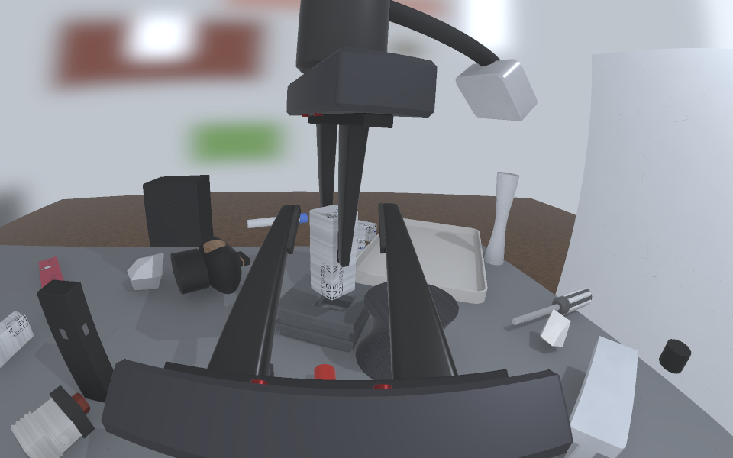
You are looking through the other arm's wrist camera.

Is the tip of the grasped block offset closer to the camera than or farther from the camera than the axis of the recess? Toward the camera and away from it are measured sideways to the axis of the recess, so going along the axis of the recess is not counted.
Closer

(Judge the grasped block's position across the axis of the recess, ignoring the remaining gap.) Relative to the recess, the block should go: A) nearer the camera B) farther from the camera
B

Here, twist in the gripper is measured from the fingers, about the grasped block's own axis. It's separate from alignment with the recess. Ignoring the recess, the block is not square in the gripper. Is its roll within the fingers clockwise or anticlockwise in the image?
Anticlockwise

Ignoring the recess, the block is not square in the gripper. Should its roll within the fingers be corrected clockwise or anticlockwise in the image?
Clockwise

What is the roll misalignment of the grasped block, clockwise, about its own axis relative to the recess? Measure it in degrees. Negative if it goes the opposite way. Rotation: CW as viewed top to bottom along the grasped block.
27

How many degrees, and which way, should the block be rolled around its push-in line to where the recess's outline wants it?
27° counterclockwise.

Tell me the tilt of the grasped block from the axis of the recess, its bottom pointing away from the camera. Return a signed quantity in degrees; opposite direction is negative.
2

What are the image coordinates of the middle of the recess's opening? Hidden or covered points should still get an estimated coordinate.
(334, 299)

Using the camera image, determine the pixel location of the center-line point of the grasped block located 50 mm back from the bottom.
(333, 220)

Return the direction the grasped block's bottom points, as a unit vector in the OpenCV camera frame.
[-0.05, 0.94, 0.33]

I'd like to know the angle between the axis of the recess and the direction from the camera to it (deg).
59 deg

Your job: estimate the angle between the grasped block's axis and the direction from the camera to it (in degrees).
59 deg

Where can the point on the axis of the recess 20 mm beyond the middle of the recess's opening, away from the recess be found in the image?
(335, 276)

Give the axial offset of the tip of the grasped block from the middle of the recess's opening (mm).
20.3 mm

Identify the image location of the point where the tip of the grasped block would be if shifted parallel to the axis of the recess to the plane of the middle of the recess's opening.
(332, 313)

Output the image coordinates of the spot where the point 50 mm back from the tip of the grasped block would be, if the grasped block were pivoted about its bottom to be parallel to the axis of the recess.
(334, 219)
